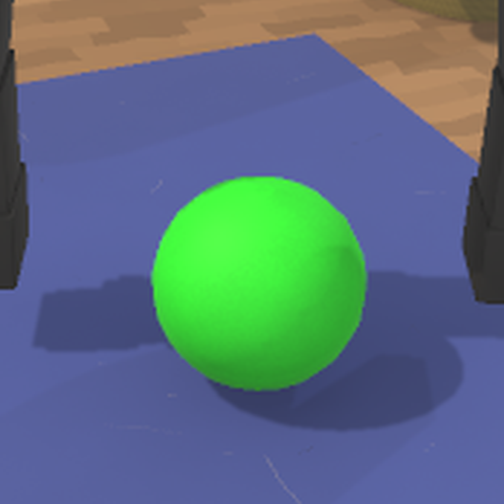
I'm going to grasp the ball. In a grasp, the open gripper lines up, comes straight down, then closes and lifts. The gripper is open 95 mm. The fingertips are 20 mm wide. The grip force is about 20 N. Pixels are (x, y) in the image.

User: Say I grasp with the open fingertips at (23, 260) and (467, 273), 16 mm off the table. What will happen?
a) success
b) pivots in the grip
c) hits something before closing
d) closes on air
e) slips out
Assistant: a
